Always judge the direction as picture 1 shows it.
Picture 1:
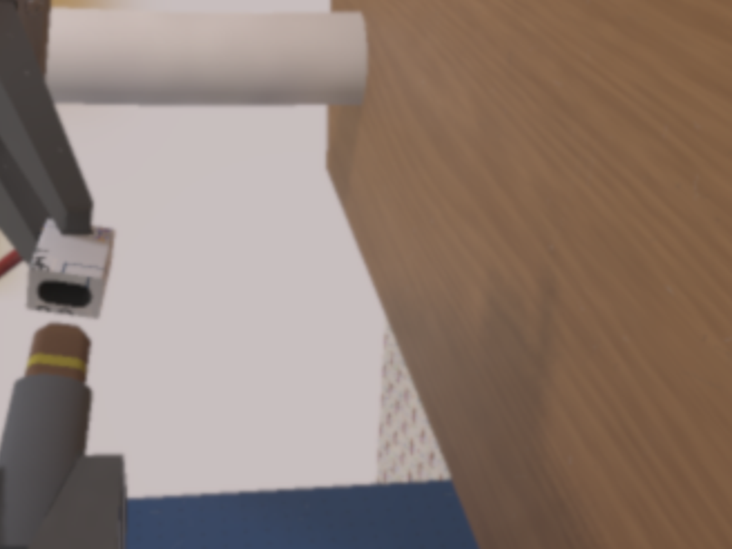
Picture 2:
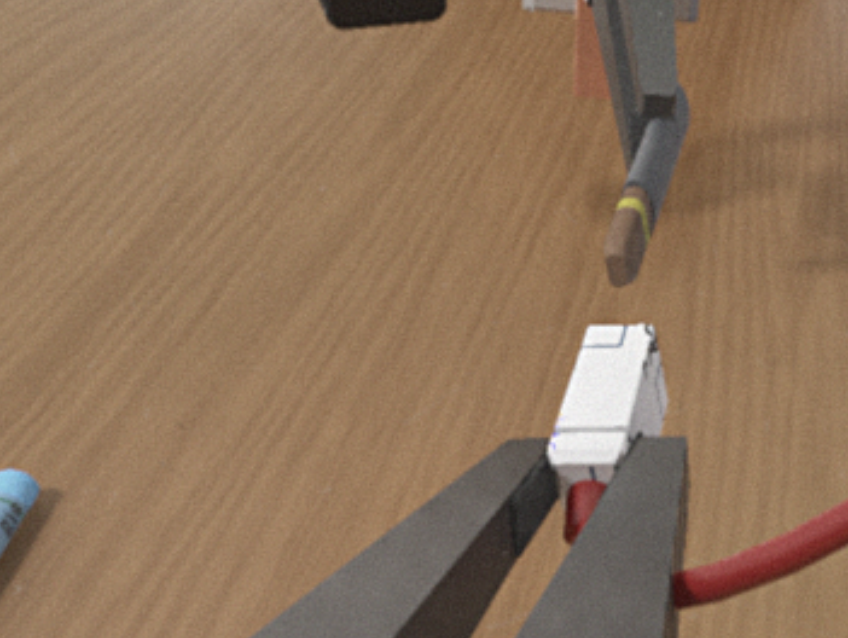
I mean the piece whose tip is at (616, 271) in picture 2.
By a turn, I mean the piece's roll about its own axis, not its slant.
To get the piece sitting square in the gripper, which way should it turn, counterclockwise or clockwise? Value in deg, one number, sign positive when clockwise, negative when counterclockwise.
-13.6
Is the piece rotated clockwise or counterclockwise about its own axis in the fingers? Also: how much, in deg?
Clockwise, 13.6°
